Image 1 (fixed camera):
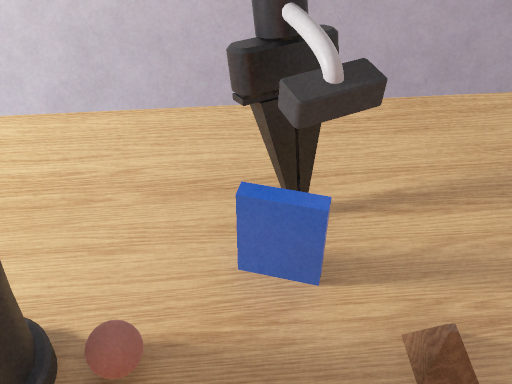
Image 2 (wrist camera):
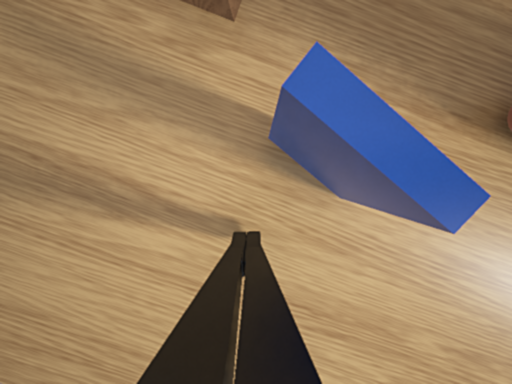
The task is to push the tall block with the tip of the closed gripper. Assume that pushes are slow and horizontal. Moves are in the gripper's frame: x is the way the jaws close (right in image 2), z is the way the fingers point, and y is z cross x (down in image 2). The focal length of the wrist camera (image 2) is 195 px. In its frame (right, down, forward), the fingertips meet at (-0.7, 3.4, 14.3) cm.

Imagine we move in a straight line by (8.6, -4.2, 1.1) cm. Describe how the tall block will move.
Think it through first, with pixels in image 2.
The push goes from (247, 238) to (367, 175).
In image 2, it goes mostly right.
The center of mass is at (333, 155). Projected to the push's height, it's at (313, 159).
The push's line passes below the center of mass.
Pushing right, below the center of mass, turns it counterclockwise.
Answer: It slides, and turns counterclockwise by about 30° (seen from above).
